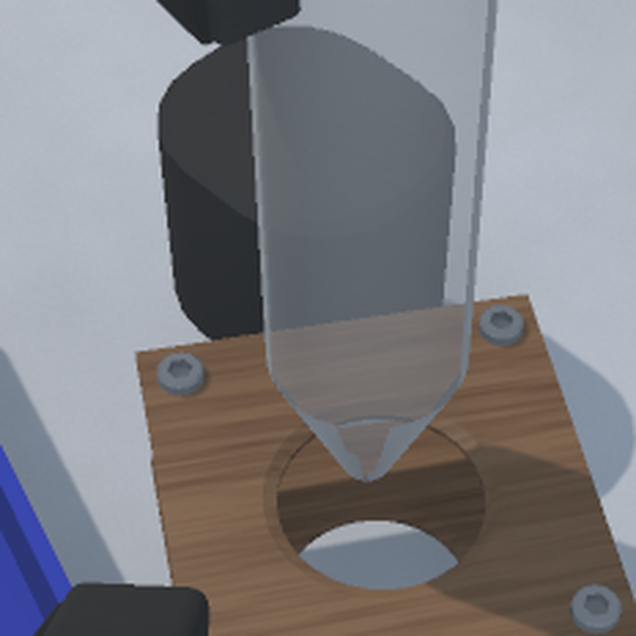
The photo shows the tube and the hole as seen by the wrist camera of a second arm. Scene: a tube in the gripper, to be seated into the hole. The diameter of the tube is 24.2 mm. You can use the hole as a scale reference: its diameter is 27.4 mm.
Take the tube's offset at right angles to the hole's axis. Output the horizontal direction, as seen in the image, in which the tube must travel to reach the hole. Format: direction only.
right
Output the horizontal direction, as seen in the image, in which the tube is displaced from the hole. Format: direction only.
left
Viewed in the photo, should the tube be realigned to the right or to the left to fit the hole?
Right
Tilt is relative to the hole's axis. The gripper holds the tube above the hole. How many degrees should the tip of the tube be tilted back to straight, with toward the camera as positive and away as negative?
-3°
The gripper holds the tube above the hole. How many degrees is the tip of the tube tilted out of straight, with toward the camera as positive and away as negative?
+3°
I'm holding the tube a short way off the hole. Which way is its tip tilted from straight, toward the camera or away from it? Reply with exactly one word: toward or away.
toward
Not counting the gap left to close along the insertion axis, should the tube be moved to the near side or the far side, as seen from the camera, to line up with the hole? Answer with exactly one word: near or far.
near
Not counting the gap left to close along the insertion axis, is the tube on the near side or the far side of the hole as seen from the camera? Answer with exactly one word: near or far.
far
